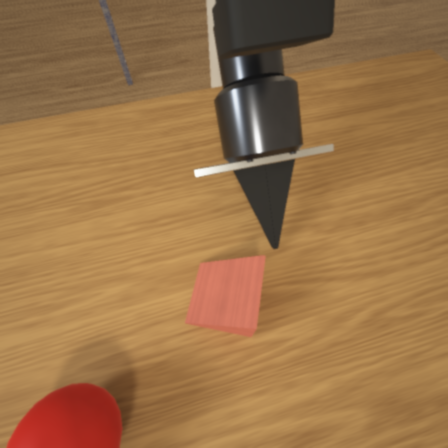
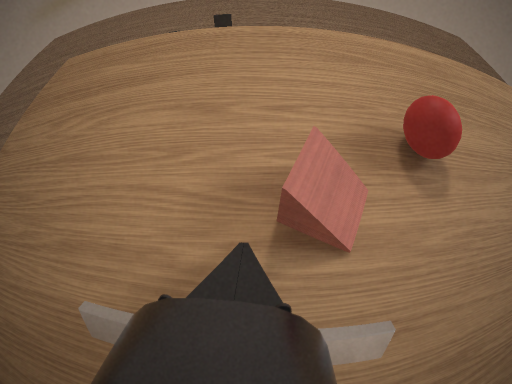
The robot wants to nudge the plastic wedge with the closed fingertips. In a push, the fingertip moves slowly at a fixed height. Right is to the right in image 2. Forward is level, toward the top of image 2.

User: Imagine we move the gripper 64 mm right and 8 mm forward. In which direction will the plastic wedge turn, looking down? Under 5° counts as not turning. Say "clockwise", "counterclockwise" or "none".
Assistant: counterclockwise

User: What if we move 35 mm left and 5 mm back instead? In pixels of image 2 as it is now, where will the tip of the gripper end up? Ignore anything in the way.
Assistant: [189, 250]

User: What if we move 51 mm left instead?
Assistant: [166, 242]
